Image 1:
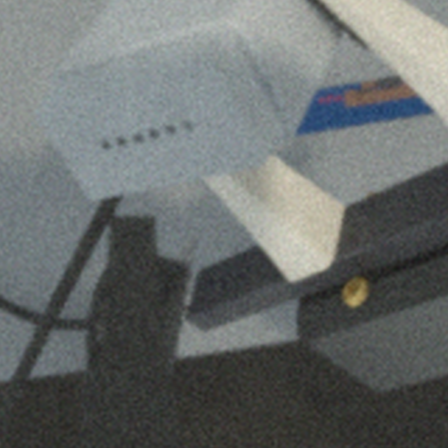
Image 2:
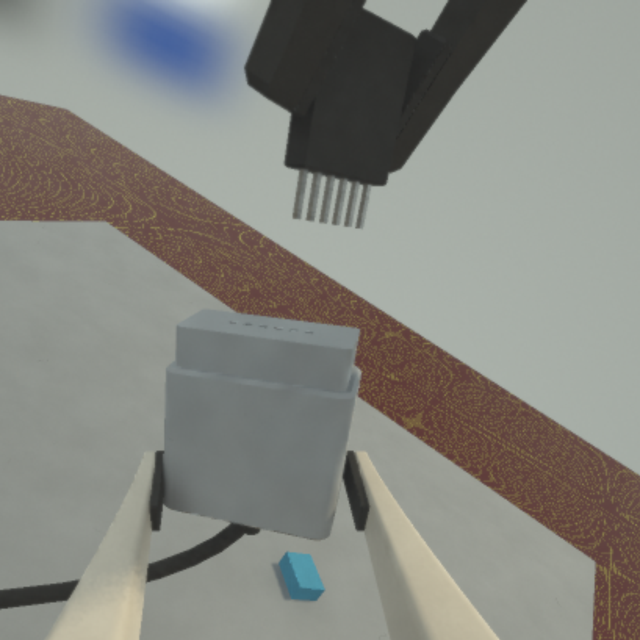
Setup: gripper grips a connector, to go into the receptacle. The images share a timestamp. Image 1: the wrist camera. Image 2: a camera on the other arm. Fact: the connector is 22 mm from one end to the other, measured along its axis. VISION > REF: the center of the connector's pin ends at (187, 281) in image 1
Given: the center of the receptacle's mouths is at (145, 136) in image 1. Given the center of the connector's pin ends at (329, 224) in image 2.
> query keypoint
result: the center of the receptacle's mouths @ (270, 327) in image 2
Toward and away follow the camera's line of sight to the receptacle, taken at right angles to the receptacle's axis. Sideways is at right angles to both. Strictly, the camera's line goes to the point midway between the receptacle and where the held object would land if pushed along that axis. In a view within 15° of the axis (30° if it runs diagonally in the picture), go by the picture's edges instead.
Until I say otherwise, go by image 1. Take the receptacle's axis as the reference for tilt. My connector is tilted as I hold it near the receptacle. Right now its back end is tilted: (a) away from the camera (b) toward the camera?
b
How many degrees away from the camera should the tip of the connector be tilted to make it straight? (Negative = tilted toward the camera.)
-4°
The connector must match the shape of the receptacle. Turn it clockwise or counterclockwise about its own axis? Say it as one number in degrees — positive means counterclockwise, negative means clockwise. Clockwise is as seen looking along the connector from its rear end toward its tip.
-56
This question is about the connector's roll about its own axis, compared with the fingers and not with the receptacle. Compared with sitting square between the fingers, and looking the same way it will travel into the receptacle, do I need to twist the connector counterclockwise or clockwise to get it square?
counterclockwise
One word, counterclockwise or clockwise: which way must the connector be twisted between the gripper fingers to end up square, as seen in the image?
counterclockwise
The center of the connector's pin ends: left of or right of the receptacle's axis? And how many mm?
12.8 mm right
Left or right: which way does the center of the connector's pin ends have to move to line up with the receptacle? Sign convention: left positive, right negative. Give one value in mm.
12.8
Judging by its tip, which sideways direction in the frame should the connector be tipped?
Left
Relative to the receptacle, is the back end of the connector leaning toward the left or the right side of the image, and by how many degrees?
Toward the left side, 3 degrees
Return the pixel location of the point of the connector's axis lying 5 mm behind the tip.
(169, 310)
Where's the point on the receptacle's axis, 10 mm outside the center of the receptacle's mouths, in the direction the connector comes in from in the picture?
(111, 187)
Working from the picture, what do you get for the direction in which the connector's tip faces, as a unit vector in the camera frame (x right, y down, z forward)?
[0.43, -0.57, 0.70]
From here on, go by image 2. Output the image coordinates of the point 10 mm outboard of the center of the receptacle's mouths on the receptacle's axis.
(277, 262)
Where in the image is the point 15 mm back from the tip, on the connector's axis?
(352, 91)
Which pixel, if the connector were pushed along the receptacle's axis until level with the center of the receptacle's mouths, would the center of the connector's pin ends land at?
(312, 348)
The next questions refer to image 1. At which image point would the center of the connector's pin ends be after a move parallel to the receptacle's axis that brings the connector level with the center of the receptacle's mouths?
(237, 187)
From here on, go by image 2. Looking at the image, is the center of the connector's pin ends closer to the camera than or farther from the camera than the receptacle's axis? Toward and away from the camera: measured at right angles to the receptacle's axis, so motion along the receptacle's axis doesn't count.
Closer
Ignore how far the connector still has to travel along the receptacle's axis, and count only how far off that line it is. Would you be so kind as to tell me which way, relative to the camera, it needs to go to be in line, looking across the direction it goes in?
Away from the camera
